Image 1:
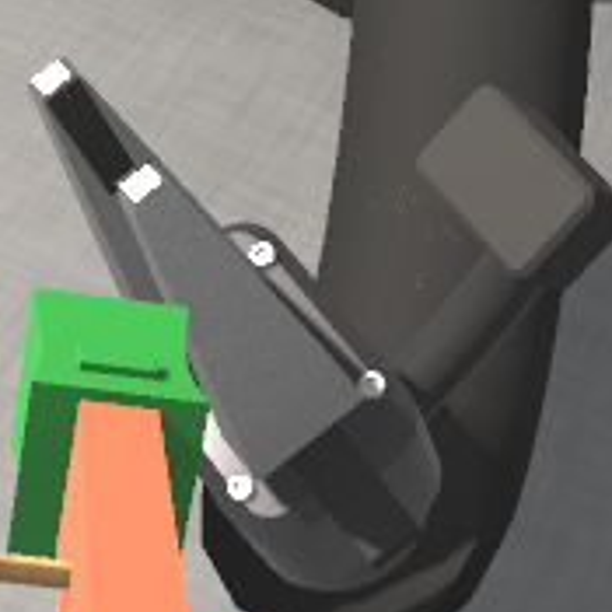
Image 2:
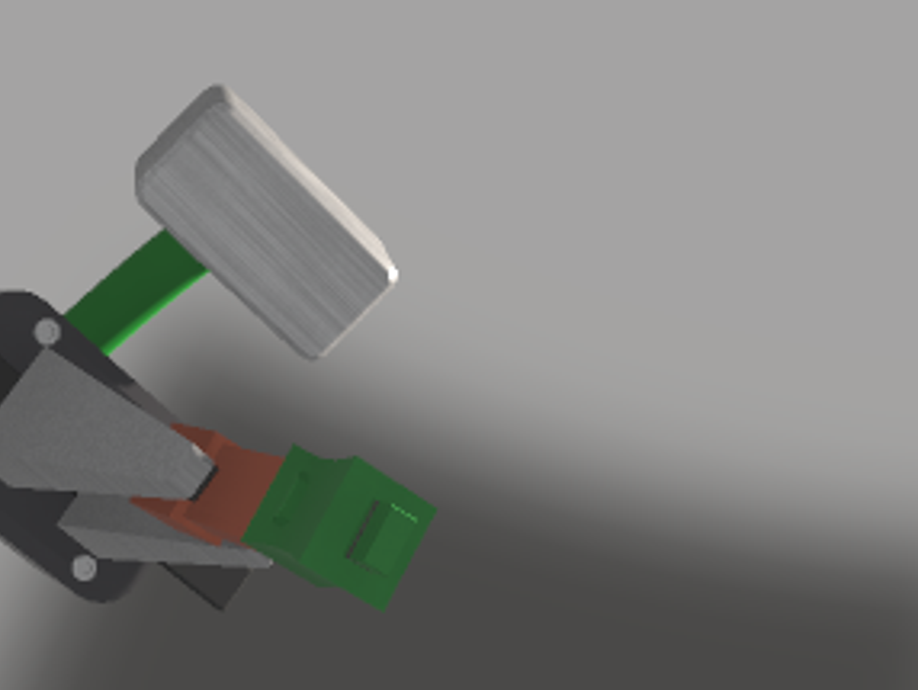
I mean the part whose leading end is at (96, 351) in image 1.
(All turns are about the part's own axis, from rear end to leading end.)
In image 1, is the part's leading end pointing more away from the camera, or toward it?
Away
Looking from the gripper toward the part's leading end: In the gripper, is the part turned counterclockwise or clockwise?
Clockwise
